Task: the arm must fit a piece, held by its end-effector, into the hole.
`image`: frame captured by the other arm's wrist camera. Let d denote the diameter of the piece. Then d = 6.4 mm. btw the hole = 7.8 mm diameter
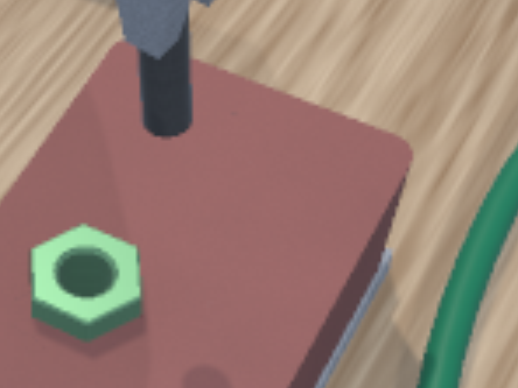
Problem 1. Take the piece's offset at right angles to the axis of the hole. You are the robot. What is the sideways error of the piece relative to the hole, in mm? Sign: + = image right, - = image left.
+9.1 mm
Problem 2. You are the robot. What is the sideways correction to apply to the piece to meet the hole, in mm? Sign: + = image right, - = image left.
-9.1 mm
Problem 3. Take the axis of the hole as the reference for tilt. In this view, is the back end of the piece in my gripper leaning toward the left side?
Yes
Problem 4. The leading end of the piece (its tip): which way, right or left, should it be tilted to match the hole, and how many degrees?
Left, 6°
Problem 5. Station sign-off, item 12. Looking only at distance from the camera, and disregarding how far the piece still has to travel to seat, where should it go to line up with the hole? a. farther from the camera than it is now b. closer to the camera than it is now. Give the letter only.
b
